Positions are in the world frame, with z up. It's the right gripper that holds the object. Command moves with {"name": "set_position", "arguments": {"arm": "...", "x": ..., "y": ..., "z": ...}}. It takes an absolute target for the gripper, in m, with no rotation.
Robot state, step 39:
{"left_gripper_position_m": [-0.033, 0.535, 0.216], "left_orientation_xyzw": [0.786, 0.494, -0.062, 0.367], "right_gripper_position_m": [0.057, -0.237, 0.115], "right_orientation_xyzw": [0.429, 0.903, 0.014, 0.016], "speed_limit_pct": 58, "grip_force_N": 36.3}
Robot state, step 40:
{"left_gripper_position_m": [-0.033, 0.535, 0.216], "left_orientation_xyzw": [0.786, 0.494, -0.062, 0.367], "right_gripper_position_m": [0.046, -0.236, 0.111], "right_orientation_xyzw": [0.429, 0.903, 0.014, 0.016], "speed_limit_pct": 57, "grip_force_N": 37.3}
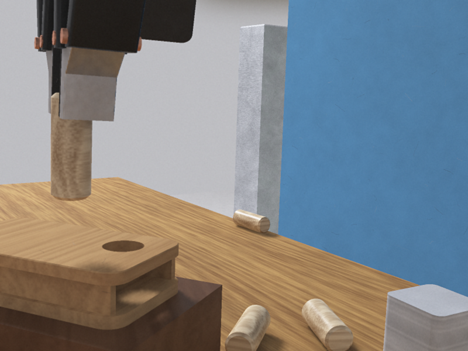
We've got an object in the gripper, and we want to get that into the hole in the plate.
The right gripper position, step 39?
[0.057, -0.237, 0.115]

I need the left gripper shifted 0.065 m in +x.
{"name": "set_position", "arguments": {"arm": "left", "x": 0.032, "y": 0.535, "z": 0.216}}
